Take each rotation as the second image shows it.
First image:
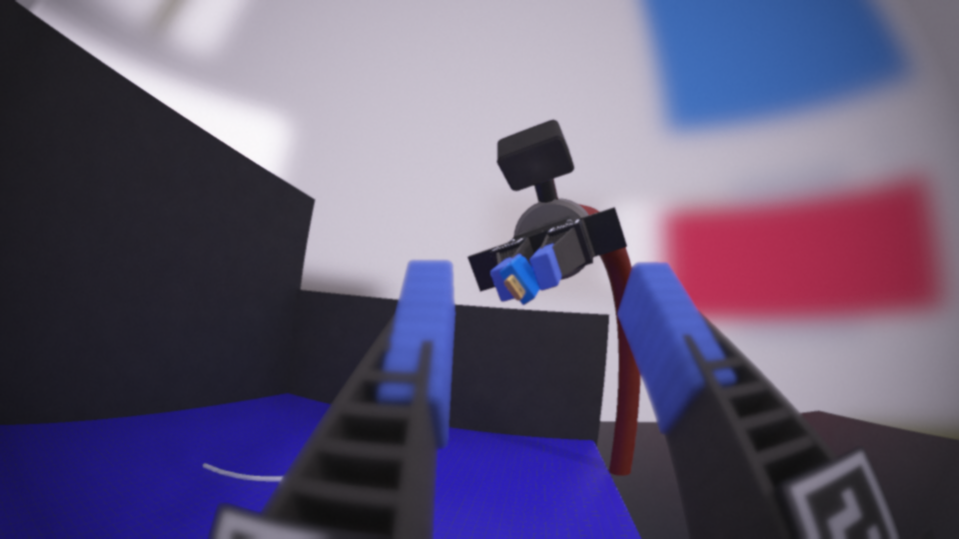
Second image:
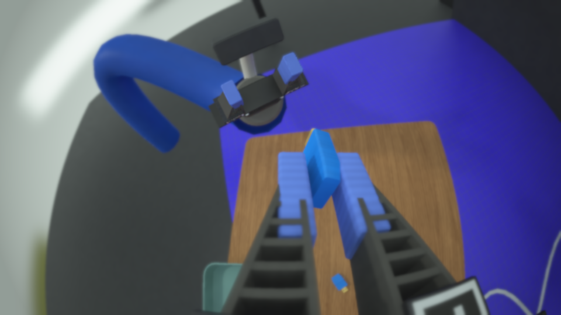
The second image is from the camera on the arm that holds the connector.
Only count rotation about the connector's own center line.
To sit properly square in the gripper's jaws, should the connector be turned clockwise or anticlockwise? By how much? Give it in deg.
Anticlockwise, 17 degrees
